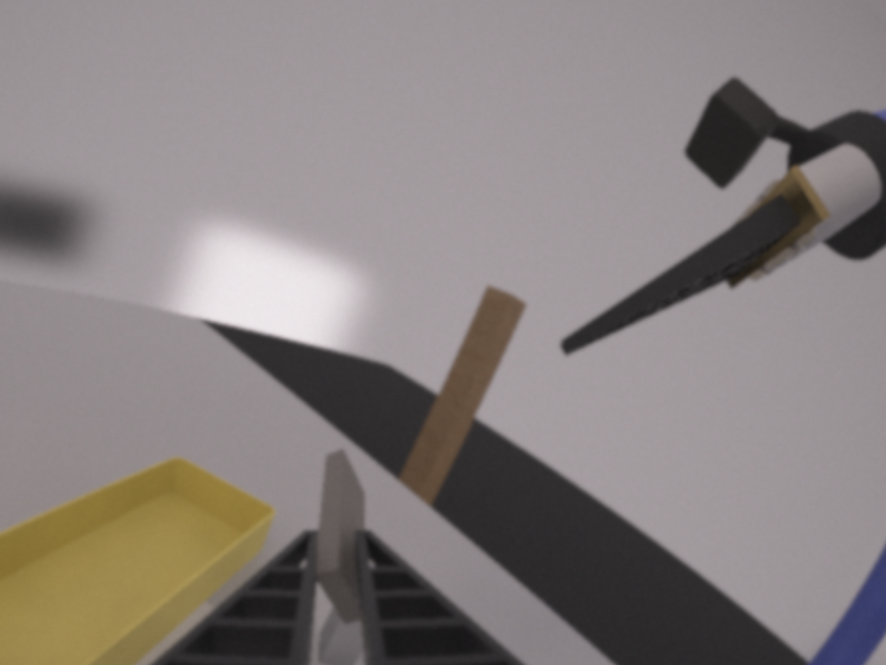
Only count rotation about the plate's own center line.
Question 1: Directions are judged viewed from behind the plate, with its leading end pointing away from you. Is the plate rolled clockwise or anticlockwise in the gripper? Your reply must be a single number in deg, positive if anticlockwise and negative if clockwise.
+24.0
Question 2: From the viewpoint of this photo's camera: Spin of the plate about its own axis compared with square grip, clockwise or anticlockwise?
Anticlockwise
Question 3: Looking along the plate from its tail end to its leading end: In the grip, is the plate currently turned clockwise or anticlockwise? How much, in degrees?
Anticlockwise, 24.0 deg
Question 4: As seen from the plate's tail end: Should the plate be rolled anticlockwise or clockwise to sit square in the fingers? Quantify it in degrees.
Clockwise, 24.0 deg
